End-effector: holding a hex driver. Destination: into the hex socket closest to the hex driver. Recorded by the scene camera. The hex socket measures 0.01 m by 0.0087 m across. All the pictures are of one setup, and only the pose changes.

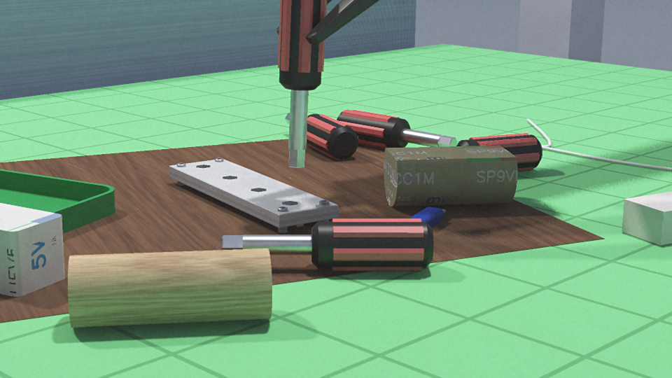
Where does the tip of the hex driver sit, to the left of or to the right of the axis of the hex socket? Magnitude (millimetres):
right, 3.4 mm

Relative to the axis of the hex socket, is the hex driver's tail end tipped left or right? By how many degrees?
right, 2.3°
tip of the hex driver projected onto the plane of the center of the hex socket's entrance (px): [296, 202]
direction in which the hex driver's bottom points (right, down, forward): [-0.05, 0.97, 0.22]

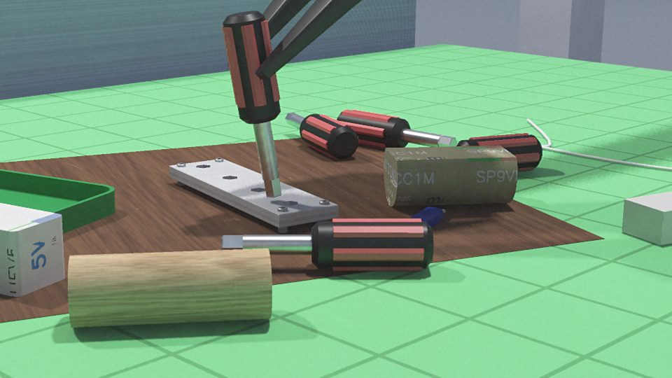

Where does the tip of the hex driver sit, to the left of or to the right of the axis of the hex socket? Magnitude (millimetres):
left, 8.6 mm

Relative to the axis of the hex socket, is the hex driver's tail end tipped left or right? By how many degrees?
left, 9.3°
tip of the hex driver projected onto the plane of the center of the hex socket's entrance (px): [274, 201]
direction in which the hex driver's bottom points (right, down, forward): [0.15, 0.95, 0.27]

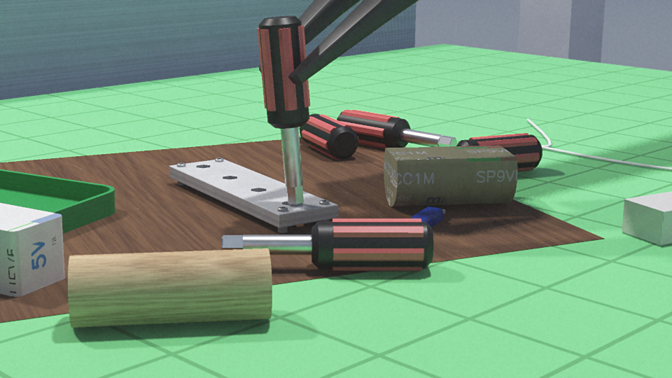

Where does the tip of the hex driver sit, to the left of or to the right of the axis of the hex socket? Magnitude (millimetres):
right, 3.1 mm

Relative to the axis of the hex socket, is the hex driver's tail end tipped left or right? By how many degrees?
left, 5.0°
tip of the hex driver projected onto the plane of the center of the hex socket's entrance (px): [296, 205]
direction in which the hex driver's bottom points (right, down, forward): [0.08, 0.97, 0.22]
